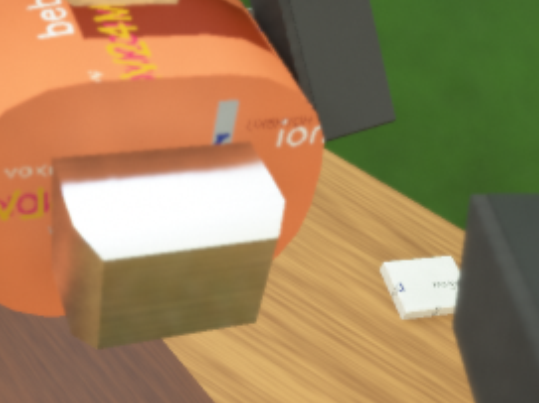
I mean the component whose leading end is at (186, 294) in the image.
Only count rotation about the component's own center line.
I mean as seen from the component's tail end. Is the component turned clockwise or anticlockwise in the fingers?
Anticlockwise
